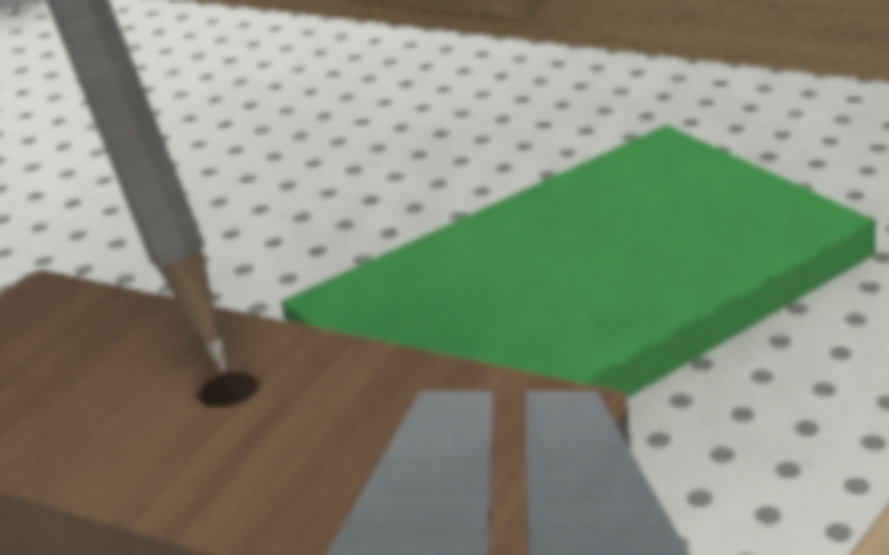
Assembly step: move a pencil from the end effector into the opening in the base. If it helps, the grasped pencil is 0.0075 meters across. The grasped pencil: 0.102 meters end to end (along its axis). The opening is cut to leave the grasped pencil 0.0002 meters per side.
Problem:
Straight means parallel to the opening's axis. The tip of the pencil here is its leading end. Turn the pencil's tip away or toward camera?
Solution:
away
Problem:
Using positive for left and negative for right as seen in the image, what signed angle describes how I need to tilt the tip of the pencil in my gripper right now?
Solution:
9°
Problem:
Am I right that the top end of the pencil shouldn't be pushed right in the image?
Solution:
No
